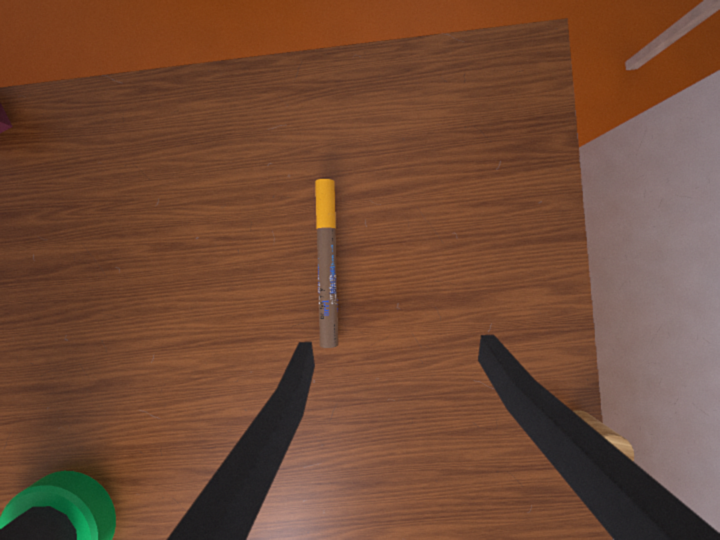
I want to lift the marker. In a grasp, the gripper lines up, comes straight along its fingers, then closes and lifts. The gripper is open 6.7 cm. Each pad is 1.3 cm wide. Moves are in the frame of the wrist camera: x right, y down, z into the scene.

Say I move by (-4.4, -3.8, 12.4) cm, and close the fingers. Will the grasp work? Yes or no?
Yes
